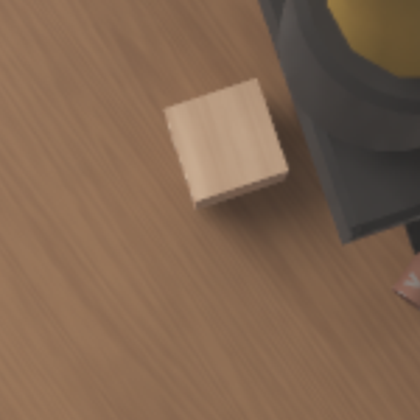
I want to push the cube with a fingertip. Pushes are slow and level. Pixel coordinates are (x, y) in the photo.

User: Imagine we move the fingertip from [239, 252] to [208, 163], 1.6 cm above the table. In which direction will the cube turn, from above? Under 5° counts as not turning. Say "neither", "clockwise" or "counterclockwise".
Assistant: clockwise

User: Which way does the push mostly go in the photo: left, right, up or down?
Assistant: up
